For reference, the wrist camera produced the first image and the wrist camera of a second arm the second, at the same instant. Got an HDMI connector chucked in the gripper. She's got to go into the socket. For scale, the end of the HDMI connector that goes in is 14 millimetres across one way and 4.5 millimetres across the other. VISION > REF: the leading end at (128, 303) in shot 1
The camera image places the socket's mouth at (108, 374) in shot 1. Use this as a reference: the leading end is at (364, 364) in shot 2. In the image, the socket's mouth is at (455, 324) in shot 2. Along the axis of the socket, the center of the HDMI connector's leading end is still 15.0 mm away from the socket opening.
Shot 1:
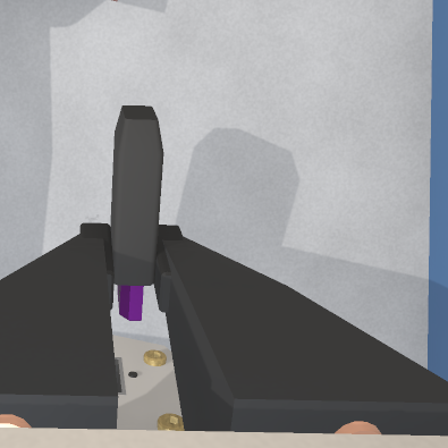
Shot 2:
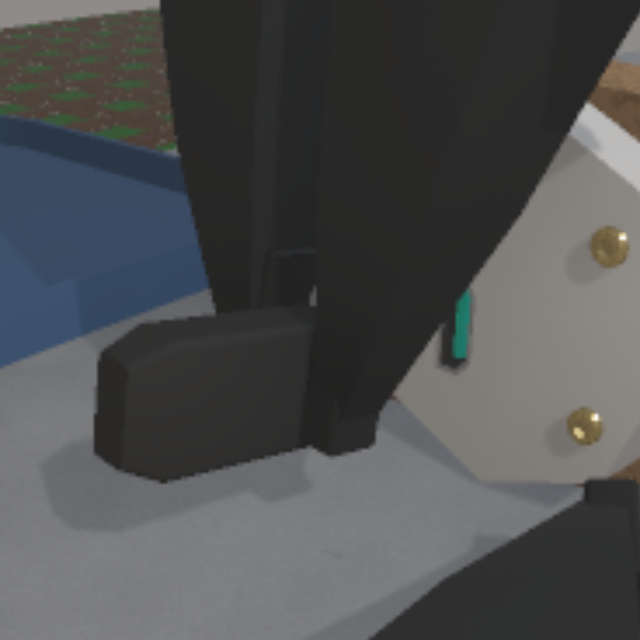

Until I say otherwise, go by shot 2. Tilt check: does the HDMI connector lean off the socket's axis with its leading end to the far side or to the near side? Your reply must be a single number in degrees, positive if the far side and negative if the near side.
+6
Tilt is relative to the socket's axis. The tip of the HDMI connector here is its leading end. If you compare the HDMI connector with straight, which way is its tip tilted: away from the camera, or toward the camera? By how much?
Away from the camera, 6 degrees
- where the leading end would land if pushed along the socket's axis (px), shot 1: (125, 367)
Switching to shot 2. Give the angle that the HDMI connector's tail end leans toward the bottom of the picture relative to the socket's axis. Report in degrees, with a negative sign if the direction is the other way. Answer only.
-8
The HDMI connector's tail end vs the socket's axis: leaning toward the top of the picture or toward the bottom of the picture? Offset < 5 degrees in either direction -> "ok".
up
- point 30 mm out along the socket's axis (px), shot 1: (115, 239)
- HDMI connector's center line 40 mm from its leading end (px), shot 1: (138, 124)
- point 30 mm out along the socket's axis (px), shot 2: (302, 382)
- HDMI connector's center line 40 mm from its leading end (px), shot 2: (128, 408)
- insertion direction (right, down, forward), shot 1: [-0.04, 0.99, 0.14]
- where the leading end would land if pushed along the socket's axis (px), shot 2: (435, 337)
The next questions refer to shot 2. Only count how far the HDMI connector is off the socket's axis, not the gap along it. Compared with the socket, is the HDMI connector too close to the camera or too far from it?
Too far
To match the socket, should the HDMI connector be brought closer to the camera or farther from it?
Closer
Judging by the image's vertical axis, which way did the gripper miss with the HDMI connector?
Down
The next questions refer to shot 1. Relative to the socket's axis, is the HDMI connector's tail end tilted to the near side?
yes
